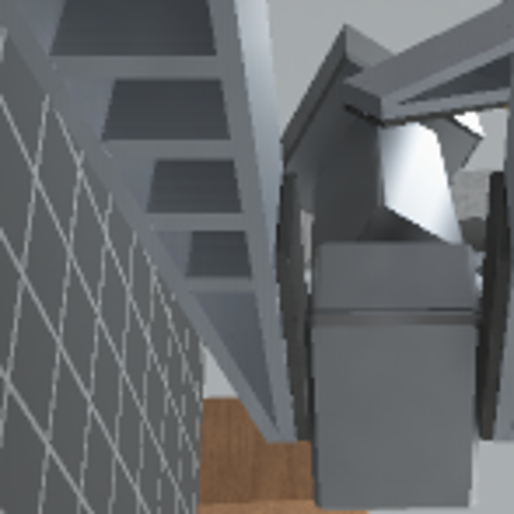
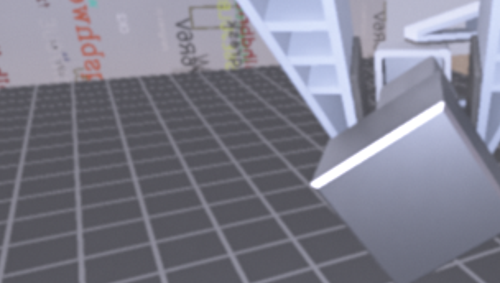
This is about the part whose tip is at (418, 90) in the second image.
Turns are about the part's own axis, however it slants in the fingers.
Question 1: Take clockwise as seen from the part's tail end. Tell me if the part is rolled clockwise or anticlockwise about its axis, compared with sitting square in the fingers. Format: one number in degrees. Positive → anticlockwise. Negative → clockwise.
+32
